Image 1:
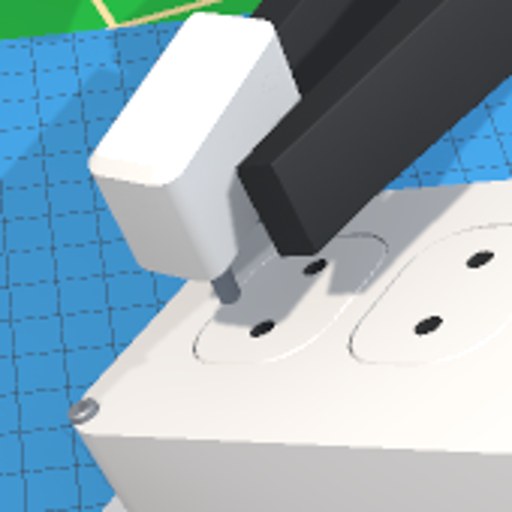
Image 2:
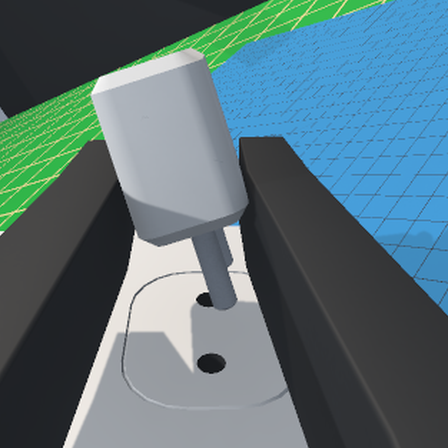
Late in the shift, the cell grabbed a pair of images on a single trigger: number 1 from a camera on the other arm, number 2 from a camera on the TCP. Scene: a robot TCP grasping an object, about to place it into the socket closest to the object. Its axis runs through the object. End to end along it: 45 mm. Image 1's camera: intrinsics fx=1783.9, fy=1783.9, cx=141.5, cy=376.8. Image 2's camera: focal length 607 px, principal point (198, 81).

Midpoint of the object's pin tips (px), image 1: (254, 259)
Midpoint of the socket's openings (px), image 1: (289, 297)
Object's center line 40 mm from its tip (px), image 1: (187, 107)
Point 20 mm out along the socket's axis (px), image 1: (243, 211)
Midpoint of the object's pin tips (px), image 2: (225, 283)
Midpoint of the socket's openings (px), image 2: (209, 328)
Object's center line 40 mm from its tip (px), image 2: (159, 85)
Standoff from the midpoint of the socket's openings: 9.5 mm
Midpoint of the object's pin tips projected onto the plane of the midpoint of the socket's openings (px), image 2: (225, 326)
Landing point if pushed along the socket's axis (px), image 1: (275, 299)
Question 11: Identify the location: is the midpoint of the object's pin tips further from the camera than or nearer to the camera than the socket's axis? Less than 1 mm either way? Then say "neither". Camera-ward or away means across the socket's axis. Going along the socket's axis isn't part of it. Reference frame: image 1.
Further
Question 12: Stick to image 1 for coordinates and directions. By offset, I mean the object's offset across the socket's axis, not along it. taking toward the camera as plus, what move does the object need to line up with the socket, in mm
+1.9 mm
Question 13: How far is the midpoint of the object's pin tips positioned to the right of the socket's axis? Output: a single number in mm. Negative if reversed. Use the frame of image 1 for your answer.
-2.4
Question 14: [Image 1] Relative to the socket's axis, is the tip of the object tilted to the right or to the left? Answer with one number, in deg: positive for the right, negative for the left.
-3
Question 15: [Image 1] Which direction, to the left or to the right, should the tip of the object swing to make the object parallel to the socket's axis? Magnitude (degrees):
Right, 3 degrees
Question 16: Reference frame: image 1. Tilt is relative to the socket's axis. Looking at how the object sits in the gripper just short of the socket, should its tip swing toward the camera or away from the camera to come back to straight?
Its tip should swing 20° toward the camera.
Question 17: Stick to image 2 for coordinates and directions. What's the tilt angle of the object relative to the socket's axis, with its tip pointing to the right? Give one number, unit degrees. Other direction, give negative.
+17
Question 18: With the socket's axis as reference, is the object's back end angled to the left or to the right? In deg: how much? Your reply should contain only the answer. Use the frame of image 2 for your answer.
Left, 17 degrees
